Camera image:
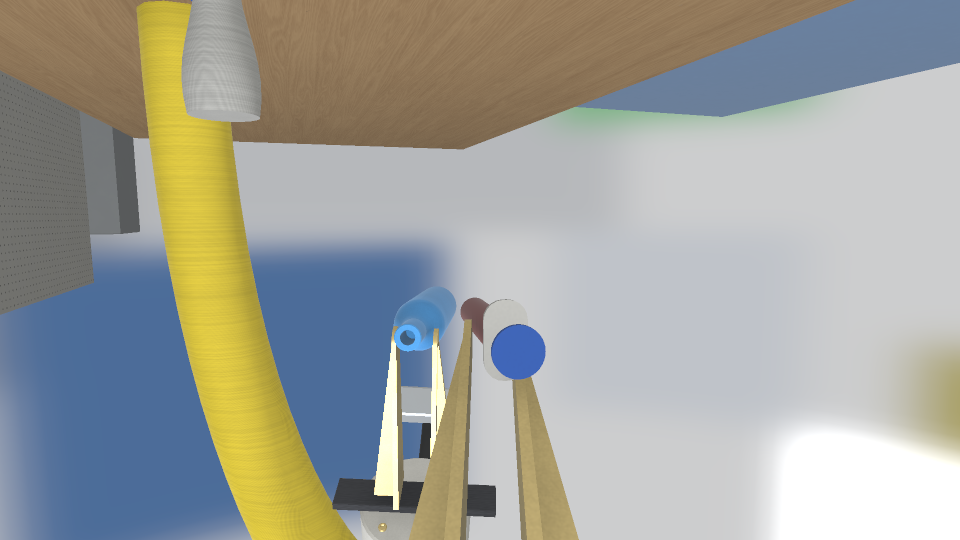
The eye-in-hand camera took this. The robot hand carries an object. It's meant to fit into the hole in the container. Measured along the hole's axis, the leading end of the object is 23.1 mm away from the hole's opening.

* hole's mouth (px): (407, 337)
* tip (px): (467, 305)
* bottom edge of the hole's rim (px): (407, 345)
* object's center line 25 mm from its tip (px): (476, 313)
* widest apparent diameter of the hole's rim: 15 px
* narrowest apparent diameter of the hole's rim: 15 px
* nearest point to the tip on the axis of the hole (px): (398, 347)
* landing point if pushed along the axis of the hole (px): (469, 299)
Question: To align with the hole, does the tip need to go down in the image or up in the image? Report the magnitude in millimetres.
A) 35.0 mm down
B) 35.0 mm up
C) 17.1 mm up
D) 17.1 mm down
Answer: D
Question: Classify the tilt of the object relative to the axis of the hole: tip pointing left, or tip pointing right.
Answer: left
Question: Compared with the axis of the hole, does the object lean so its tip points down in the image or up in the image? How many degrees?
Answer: 0°
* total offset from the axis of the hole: 32.6 mm
